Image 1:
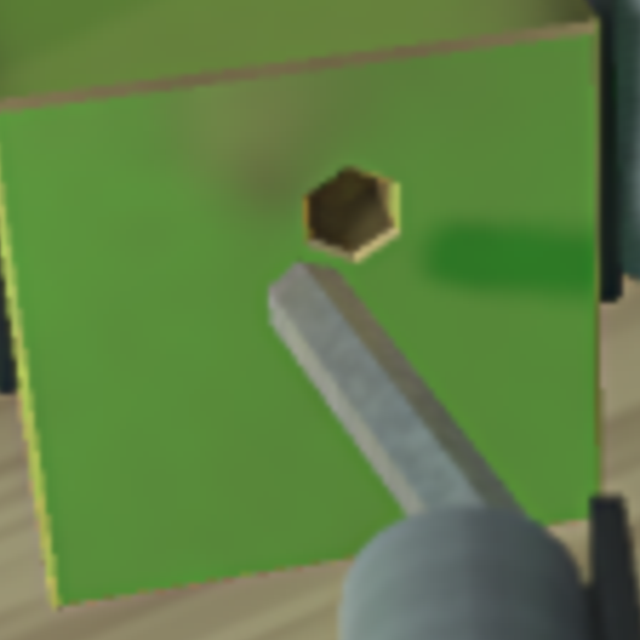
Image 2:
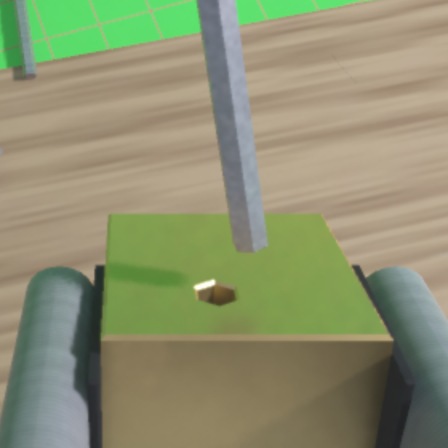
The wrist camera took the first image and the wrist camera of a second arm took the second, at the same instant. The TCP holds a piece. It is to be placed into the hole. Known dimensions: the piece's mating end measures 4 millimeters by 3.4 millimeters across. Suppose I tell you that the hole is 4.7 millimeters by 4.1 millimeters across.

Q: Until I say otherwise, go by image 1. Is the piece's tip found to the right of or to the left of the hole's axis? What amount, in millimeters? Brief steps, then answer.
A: Tip at (302, 293), hole at (352, 214)
Gap along the axis ≈ 5.4 mm
Pushed straight in, it lands at (282, 237)
Its miss has a component of 73.4 px to the left
Scale that way ≈ 20.78 px/mm
Offset = 73.4 / 20.78 = 3.5 mm
=> 3.5 mm left

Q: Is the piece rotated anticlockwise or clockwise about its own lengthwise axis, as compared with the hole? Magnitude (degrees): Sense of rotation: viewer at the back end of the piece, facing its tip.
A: 3 degrees anticlockwise

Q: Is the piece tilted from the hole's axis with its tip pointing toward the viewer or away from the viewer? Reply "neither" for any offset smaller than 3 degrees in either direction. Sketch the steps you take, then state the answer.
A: Tip at (302, 293)
10 mm back along its center line: (385, 405)
If it were straight, that would be at (343, 409)
The difference has a component of 13.6 px away from the viewer
At about 19.03 px/mm, that's 13.6 / 19.03 = 0.7 mm
Its back end leans asin(0.7 / 10) = 4° that way, so its tip points toward the viewer
=> toward

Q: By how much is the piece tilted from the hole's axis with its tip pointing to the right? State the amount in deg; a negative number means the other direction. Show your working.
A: Tip at (302, 293)
10 mm back along its center line: (385, 405)
If it were straight, that would be at (343, 409)
The difference has a component of 40.6 px to the right
At about 23.15 px/mm, that's 40.6 / 23.15 = 1.8 mm
Its back end leans asin(1.8 / 10) = 10° that way, so its tip points to the left
=> -10
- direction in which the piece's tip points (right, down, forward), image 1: [-0.40, -0.47, 0.79]
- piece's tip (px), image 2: (250, 246)
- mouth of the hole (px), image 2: (216, 292)
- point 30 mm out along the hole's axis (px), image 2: (232, 17)
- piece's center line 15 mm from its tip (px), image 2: (231, 114)
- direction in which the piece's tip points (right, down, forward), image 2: [0.19, 0.91, 0.37]
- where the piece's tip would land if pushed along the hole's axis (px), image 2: (247, 289)
